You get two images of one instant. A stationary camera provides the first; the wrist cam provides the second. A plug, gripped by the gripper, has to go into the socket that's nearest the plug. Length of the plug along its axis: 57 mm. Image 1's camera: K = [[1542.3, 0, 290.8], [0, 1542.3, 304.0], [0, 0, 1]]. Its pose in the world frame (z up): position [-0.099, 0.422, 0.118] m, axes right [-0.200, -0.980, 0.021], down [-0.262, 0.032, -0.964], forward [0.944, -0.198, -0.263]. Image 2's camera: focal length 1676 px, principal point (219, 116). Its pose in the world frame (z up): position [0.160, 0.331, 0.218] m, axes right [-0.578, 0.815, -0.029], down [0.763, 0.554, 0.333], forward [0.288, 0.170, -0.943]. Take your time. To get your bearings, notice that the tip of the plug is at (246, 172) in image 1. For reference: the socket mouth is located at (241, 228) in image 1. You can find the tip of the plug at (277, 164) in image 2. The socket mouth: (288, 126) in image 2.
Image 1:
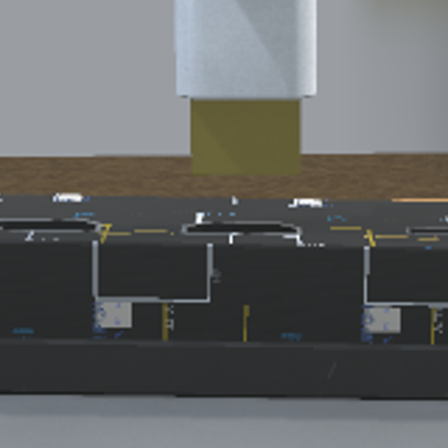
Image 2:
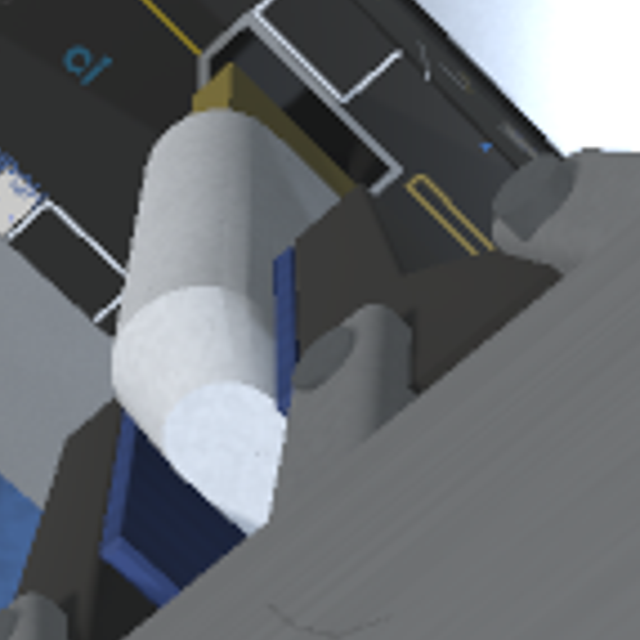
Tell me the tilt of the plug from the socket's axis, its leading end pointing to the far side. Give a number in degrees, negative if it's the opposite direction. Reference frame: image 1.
-1
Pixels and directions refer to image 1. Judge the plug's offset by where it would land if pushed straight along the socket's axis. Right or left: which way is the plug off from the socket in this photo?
It's off to the right.
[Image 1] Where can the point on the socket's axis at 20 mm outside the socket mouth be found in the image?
(242, 132)
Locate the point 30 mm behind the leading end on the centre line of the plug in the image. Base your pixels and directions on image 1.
(245, 23)
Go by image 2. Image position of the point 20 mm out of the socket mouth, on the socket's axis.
(290, 197)
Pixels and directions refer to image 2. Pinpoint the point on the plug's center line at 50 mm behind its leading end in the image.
(277, 432)
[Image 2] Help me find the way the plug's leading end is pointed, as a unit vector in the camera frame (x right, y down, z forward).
[0.03, -0.36, 0.93]
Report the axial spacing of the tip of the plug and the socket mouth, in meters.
0.0116 m
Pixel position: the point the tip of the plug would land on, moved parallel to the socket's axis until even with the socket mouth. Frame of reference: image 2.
(276, 125)
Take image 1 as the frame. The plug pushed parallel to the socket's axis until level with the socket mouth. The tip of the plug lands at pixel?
(245, 227)
